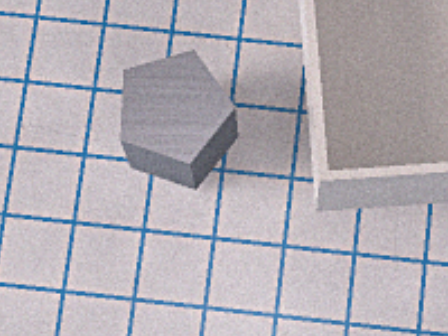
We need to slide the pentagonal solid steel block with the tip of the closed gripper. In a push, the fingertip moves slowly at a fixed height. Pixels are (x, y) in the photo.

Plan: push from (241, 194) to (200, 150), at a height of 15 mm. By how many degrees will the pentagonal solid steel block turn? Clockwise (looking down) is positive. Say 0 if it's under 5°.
0
